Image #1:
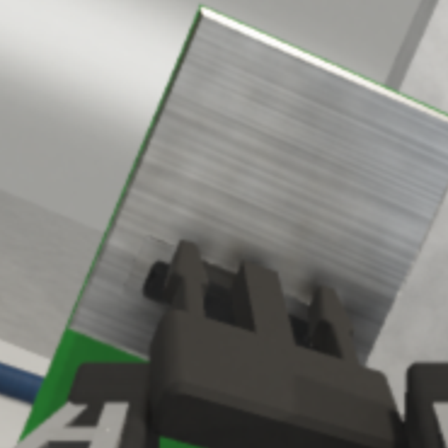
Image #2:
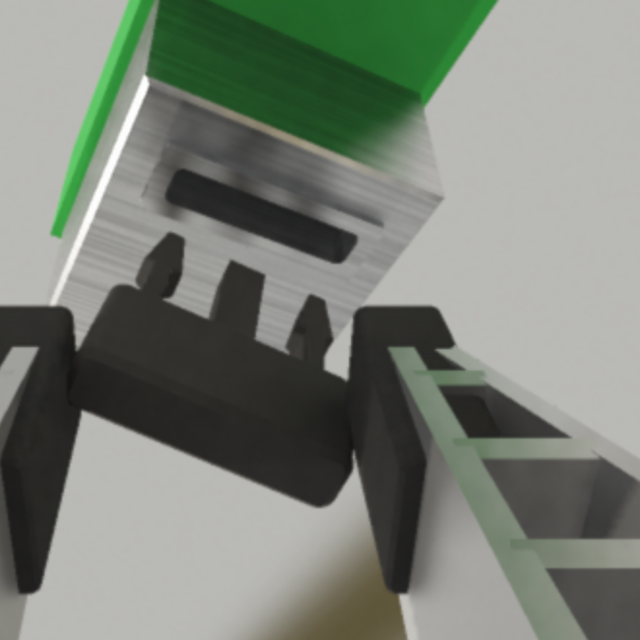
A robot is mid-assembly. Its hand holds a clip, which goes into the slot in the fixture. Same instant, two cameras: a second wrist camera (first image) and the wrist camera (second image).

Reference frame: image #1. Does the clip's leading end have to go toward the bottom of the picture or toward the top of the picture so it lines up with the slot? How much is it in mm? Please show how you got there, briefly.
Leading end at [253, 278], slot at [234, 313]
Gap along the axis ≈ 6.7 mm
Pushed straight in, it lands at [252, 271]
Its miss has a component of 41.1 px toward the top of the picture
Scale that way ≈ 6.01 px/mm
Offset = 41.1 / 6.01 = 6.8 mm
=> 6.8 mm down
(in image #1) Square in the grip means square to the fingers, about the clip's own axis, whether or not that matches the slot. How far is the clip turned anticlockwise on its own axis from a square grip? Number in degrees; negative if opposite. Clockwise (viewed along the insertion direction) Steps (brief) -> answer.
Across its leading end, its midline runs from [174, 253] to [329, 303]
Square in the fingers, that would run from [168, 283] to [336, 274]
So it's rolled about 23° clockwise
=> -23
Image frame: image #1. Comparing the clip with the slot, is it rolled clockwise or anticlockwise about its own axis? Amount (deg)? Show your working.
Across its leading end, its midline runs from [174, 253] to [329, 303]
Matched to the slot, that would run from [175, 250] to [328, 305]
So it's rolled about 2° anticlockwise
=> 2 degrees anticlockwise
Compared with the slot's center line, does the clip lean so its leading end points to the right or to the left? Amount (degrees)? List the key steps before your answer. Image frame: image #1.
Leading end at [253, 278]
30 mm back along its center line: [274, 383]
If it were straight, that would be at [257, 316]
The difference has a component of 17.4 px to the right
At about 7.57 px/mm, that's 17.4 / 7.57 = 2.3 mm
Its rear end leans asin(2.3 / 30) = 4° that way, so its leading end points to the left
=> 4 degrees left
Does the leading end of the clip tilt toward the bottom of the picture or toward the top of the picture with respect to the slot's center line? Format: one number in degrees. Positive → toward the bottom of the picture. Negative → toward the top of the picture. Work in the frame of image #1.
-18
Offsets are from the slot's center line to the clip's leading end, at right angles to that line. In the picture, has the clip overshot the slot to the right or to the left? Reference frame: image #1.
It has overshot to the right.
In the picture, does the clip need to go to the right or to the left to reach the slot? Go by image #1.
It needs to go to the left.
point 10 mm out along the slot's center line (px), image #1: [234, 325]
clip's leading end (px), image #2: [241, 280]
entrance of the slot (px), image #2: [263, 218]
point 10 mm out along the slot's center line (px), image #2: [263, 260]
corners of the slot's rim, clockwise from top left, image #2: [178, 165], [362, 236], [340, 266], [161, 199]
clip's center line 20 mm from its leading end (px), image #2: [228, 338]
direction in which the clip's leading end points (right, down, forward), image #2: [0.11, -0.46, 0.88]
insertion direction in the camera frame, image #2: [0.04, -0.72, 0.70]
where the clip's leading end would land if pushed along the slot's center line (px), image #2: [242, 252]
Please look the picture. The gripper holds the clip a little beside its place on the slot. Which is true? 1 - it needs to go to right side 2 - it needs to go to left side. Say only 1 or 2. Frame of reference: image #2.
1
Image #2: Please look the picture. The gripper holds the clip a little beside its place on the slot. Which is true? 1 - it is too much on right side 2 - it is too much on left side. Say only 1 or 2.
2
